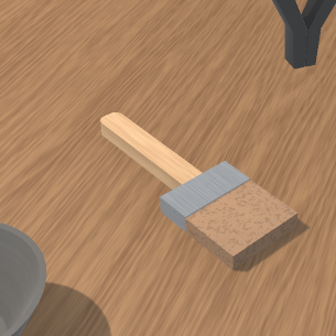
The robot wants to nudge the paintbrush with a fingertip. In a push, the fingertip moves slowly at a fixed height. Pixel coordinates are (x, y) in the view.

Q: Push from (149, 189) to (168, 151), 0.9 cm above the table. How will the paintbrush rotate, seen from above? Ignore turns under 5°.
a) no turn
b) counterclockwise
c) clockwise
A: c
